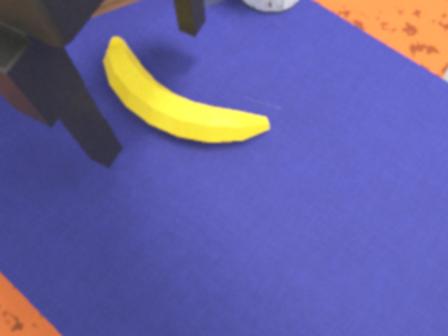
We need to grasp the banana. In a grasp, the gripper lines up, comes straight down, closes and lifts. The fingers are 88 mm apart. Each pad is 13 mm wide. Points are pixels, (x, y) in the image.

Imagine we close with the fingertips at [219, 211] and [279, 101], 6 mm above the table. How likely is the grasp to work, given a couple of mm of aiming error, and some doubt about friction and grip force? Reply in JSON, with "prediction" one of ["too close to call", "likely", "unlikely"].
{"prediction": "too close to call"}
